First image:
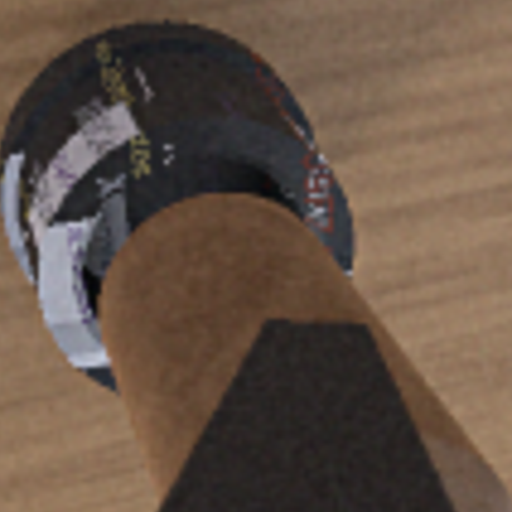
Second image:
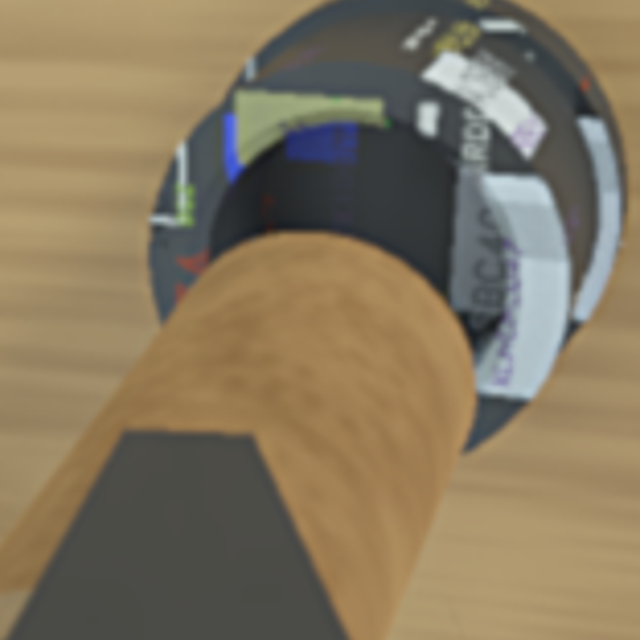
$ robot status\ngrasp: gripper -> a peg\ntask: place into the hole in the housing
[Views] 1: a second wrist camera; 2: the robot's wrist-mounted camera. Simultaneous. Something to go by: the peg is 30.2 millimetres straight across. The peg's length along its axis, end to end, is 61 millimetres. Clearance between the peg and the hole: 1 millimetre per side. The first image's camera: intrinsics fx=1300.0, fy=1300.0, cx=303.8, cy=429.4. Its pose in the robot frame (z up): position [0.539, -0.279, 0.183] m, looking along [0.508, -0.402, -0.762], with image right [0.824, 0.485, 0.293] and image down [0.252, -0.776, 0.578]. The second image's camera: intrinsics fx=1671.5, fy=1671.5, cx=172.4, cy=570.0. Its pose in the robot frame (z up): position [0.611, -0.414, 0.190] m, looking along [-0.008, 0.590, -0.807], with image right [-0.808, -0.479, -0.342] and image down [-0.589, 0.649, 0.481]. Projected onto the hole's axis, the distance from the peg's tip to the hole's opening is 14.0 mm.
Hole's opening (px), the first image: (201, 270)
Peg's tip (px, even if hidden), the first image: (214, 300)
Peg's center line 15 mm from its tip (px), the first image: (243, 354)
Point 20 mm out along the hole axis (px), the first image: (238, 348)
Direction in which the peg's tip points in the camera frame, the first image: [-0.28, -0.50, 0.82]
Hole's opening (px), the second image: (349, 281)
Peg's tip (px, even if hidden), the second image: (324, 369)
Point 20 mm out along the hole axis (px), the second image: (294, 354)
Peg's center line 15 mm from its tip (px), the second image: (281, 448)
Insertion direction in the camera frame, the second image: [0.34, -0.48, 0.81]
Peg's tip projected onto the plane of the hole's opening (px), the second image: (361, 317)
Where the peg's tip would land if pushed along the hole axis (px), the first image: (189, 247)
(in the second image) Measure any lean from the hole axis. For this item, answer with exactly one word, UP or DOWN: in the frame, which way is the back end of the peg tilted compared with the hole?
DOWN
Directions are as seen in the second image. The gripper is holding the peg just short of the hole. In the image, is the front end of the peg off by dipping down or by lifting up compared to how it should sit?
up
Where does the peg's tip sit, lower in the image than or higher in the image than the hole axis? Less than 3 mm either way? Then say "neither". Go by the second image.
Lower
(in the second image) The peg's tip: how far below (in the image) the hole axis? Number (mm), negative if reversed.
4
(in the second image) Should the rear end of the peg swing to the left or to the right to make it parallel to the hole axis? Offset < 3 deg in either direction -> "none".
none
